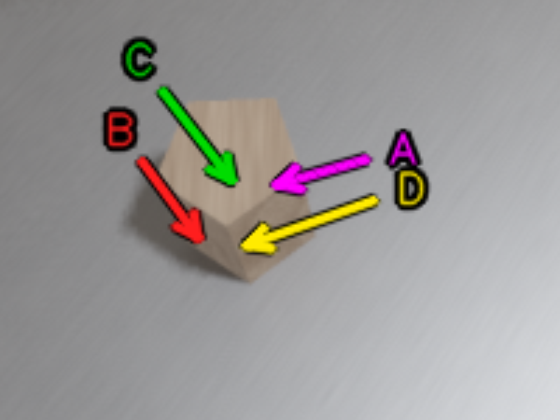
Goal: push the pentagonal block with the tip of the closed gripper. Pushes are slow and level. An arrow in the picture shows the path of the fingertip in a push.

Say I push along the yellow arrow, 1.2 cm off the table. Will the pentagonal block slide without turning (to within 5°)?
No

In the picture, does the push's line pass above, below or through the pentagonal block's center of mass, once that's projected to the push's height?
Below it
